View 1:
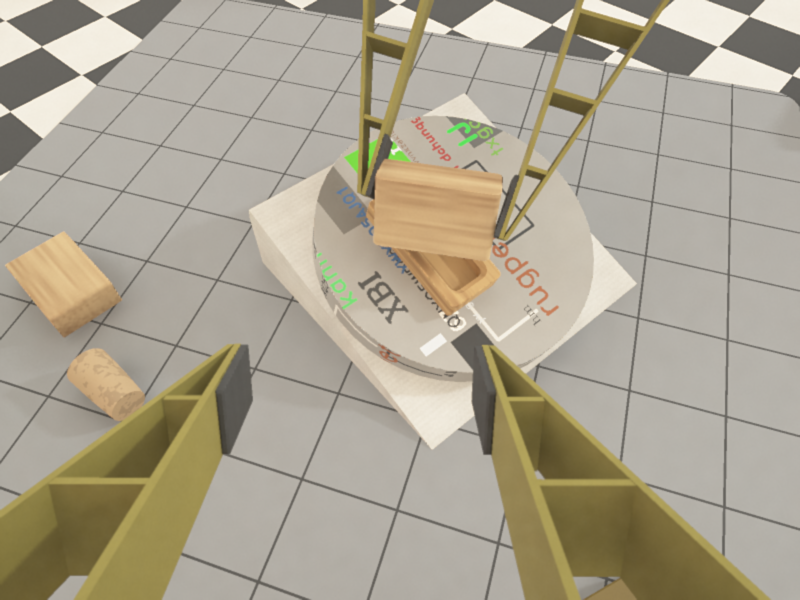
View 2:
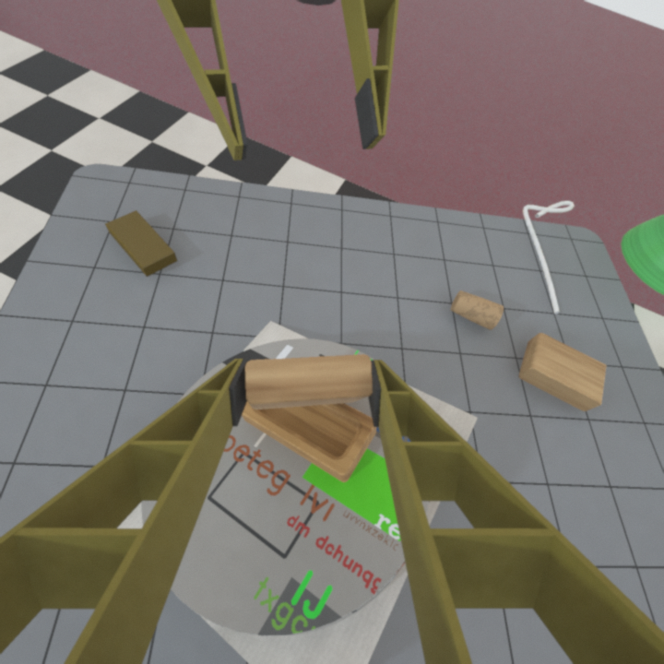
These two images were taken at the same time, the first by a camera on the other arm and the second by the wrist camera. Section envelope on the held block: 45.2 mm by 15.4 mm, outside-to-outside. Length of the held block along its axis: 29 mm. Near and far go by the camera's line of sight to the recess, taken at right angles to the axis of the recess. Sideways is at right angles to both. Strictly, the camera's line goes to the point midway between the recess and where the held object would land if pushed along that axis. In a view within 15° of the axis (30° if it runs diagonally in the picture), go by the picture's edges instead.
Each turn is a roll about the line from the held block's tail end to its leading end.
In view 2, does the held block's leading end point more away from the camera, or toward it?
away
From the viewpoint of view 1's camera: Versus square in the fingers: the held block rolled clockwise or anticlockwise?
anticlockwise
